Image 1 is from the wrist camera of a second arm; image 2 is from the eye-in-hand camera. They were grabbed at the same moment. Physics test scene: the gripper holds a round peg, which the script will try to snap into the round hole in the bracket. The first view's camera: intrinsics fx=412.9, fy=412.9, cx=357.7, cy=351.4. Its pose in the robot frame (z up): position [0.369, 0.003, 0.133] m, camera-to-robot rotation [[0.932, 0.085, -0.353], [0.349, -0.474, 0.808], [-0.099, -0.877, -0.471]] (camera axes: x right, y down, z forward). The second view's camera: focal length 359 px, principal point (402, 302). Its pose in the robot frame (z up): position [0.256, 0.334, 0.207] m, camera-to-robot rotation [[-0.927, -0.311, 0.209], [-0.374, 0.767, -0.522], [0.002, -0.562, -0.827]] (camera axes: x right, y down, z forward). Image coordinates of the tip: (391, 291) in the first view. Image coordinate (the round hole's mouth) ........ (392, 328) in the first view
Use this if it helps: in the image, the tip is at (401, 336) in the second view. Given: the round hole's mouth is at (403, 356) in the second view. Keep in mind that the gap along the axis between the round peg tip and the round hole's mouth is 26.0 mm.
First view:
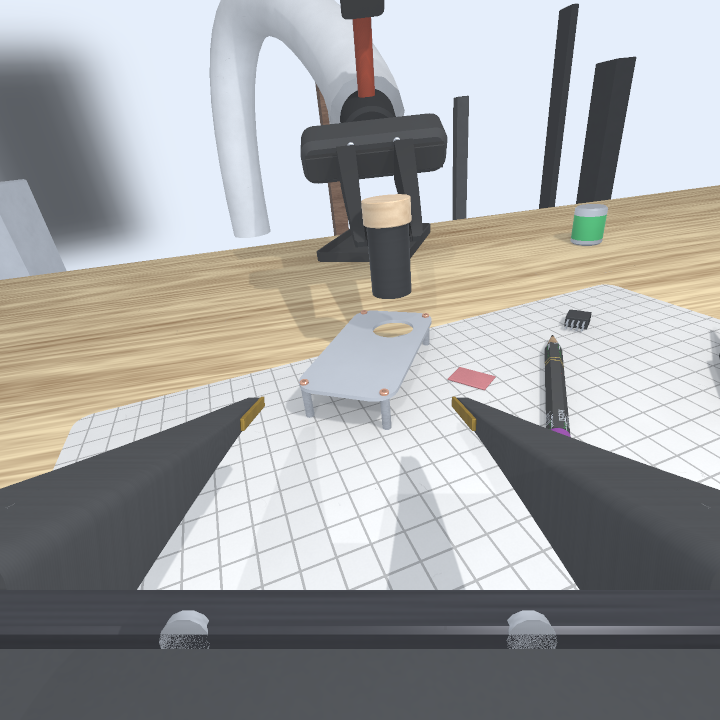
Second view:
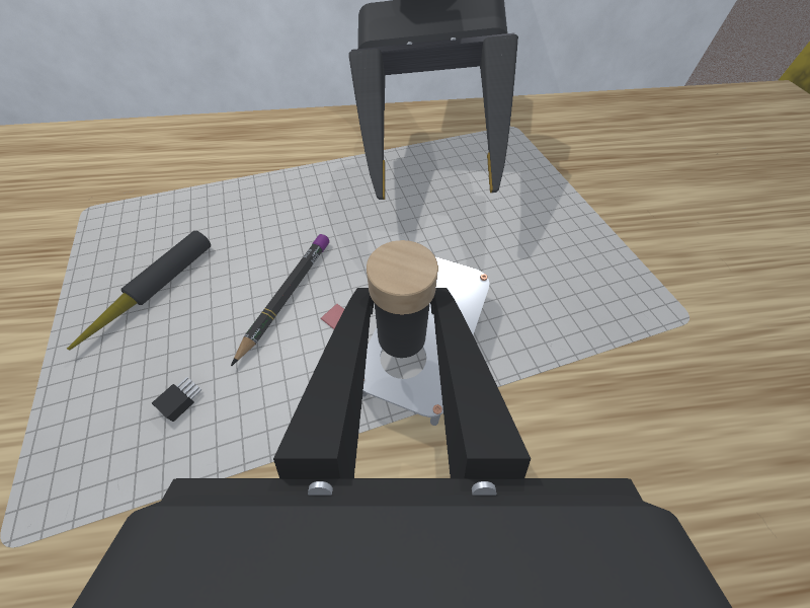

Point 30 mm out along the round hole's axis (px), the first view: (390, 286)
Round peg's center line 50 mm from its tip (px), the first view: (386, 212)
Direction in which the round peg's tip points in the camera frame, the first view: [0.10, 0.88, 0.47]
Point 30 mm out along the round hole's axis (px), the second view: (403, 331)
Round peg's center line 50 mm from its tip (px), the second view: (402, 278)
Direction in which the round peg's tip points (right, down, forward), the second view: [0.00, 0.56, 0.83]
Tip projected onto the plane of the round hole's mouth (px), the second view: (401, 357)
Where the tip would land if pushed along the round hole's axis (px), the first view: (394, 327)

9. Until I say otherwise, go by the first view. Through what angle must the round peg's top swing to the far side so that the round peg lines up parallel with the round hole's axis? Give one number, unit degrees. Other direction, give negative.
0.0

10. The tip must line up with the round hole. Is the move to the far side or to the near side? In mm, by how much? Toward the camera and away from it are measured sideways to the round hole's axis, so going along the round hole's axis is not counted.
Near side, 0.4 mm
